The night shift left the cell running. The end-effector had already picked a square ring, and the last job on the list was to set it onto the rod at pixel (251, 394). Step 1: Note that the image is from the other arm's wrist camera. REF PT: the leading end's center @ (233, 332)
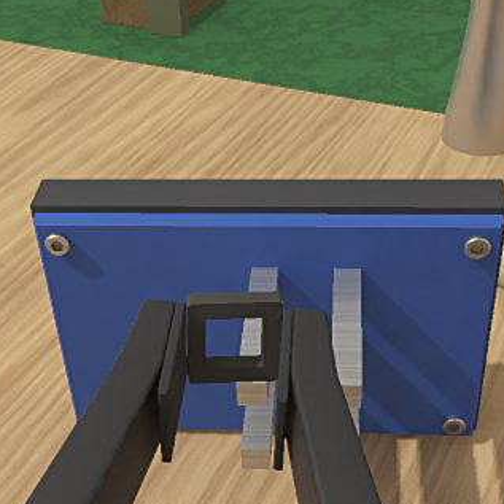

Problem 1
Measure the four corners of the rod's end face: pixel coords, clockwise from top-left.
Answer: (236, 382), (266, 383), (267, 405), (237, 405)
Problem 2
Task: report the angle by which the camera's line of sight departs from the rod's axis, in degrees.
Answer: 43°
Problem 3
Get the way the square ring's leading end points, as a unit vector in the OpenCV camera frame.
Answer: [-0.09, -0.55, 0.83]
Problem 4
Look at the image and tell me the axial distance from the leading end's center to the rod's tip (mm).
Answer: 10 mm
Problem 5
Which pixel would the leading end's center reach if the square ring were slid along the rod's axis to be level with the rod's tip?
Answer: (237, 300)
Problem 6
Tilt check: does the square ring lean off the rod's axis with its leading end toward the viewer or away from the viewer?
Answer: away
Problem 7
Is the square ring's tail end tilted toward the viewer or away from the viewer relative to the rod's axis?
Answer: toward
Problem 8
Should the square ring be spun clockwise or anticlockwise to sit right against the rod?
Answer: anticlockwise
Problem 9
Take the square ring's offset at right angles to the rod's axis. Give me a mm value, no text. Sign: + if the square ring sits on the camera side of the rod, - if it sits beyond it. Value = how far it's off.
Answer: 24
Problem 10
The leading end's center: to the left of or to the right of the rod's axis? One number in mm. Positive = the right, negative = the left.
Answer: -5
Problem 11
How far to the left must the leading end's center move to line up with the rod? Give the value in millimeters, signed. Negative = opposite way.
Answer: -5
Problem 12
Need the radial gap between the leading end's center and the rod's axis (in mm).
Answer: 24 mm
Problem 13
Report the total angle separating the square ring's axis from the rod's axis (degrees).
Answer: 13°
